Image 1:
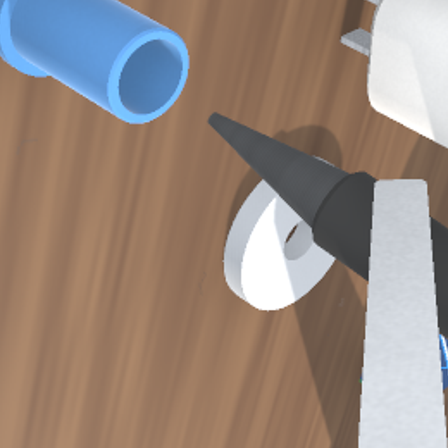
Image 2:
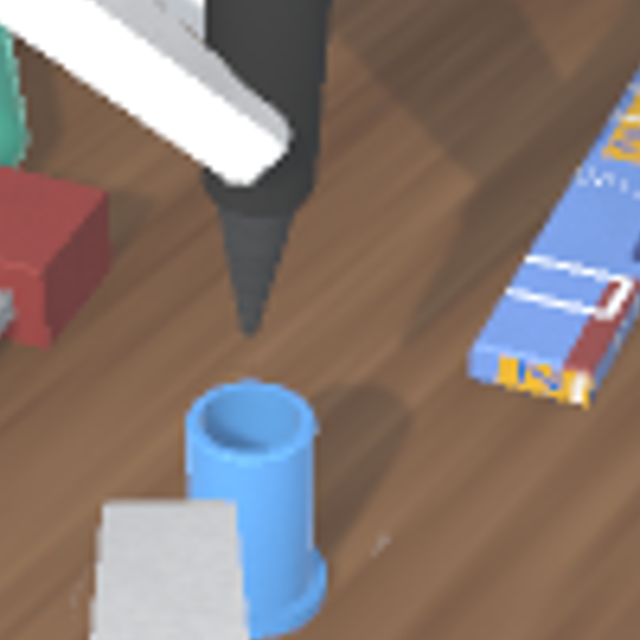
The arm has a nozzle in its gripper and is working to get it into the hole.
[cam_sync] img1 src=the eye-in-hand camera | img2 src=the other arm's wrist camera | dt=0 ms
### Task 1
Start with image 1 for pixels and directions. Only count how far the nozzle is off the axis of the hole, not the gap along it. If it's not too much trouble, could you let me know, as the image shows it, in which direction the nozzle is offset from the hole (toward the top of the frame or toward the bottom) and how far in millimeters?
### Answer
Toward the bottom of the frame, 0.6 mm

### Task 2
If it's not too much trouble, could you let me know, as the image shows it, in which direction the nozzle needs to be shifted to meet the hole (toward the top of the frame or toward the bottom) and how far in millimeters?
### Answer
Toward the top of the frame, 0.6 mm

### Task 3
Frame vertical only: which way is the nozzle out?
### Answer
Toward the bottom

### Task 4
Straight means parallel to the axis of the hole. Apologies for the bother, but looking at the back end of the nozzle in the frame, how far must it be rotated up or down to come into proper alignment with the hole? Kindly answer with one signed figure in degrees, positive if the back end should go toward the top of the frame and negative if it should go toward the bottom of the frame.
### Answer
+4°

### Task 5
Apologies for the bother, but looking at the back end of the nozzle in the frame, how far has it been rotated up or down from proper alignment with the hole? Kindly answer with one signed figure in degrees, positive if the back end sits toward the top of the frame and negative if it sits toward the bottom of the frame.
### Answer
-4°

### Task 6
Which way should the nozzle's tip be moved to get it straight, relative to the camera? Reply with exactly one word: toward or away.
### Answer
away

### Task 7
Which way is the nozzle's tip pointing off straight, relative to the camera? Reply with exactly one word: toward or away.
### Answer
toward

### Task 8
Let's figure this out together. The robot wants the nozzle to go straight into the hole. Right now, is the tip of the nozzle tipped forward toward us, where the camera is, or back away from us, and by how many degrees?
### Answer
Forward toward us, 12 degrees.

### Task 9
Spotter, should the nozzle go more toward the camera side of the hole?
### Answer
Yes
